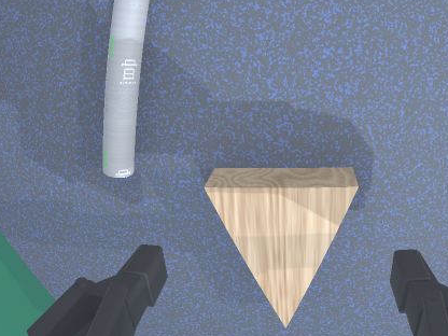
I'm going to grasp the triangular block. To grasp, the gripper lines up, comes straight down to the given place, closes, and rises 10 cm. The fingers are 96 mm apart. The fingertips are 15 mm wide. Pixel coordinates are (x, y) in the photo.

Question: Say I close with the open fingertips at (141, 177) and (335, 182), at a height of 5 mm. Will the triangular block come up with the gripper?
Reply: No.
